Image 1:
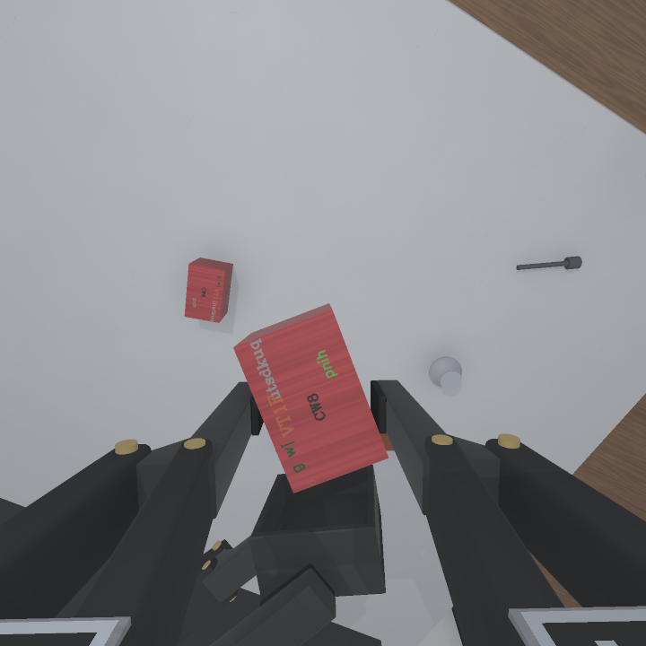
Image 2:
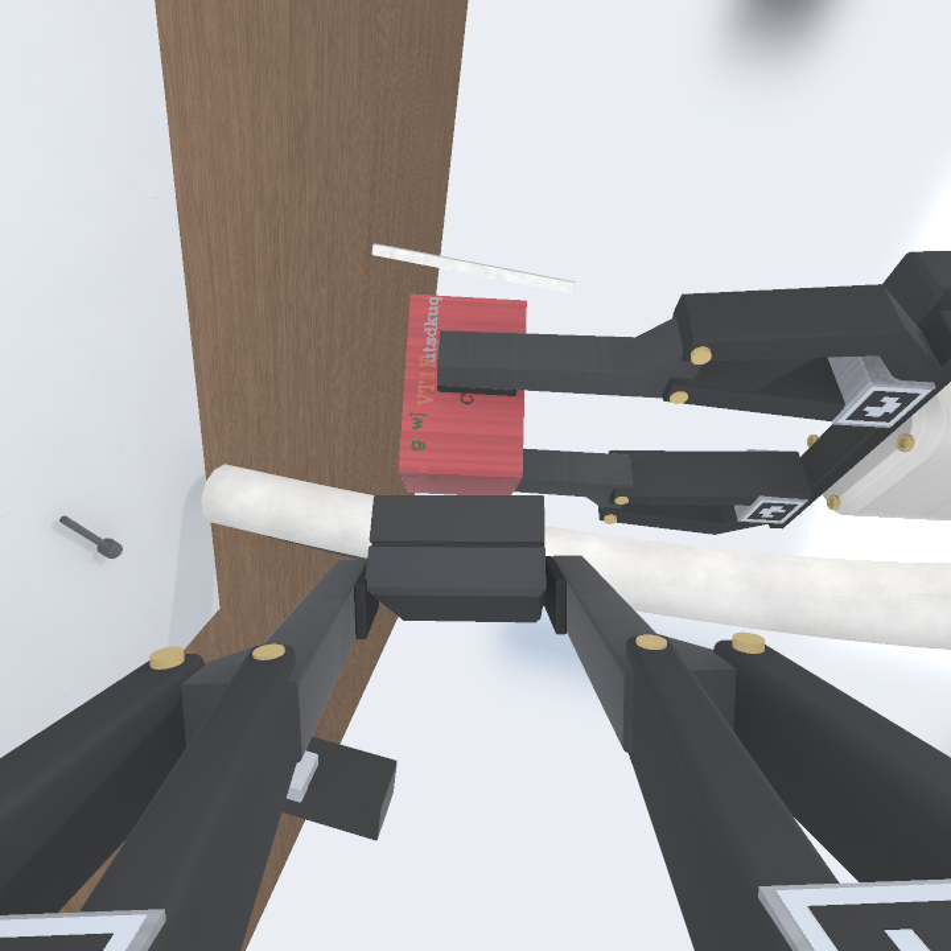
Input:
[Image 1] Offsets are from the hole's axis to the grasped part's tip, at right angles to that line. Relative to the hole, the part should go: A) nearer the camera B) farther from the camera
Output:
A

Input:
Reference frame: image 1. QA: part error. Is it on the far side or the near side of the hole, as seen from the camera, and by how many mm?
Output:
Far side, 1.4 mm

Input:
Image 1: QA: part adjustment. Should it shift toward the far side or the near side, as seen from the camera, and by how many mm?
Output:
Near side, 1.4 mm

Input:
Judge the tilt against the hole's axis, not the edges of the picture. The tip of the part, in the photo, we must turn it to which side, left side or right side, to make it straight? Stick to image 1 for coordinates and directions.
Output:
left

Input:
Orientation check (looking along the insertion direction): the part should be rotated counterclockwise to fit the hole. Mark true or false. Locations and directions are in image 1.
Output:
False

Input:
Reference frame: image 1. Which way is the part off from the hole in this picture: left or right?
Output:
right

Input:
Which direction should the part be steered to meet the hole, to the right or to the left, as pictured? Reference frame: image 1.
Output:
It should be steered to the left.
